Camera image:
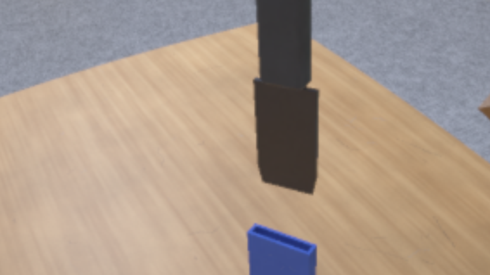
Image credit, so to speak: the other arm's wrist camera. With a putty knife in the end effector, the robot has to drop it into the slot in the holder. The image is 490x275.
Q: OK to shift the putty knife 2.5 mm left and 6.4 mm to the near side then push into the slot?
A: No. Twist the putty knife 5° clockwise, as seen from its back end. Then make that move, and push it straight in.
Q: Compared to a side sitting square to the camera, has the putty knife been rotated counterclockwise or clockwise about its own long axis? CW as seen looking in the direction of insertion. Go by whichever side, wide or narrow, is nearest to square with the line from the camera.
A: clockwise
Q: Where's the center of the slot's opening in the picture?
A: [281, 238]
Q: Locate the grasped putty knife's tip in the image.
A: [287, 187]
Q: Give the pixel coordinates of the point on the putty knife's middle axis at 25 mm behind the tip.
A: [286, 128]
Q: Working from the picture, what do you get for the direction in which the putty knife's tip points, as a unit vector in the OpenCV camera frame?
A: [0.06, 0.71, 0.70]
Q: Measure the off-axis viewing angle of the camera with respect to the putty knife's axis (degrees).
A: 53°
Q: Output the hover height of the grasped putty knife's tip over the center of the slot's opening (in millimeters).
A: 18.8 mm
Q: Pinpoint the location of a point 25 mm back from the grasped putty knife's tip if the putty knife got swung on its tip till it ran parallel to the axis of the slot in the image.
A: [286, 128]
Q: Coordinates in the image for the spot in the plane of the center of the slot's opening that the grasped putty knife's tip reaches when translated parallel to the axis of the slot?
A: [288, 227]
